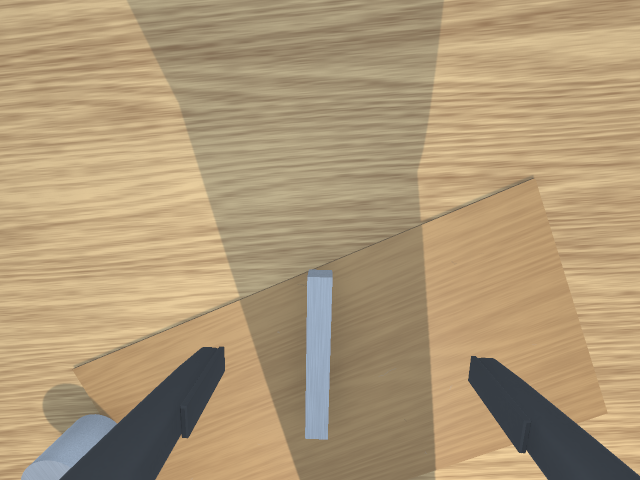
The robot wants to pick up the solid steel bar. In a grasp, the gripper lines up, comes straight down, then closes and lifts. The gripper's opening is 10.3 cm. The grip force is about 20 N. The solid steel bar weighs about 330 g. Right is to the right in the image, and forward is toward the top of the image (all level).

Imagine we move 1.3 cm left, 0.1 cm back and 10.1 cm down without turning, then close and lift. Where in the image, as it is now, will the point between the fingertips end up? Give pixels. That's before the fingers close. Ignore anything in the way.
(321, 286)

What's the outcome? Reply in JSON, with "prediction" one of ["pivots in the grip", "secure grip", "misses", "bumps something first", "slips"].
{"prediction": "secure grip"}

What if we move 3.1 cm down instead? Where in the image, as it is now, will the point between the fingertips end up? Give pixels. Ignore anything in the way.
(342, 329)

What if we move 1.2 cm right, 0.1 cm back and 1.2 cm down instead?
(371, 350)

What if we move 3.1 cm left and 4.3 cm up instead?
(246, 447)

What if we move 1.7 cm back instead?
(345, 398)
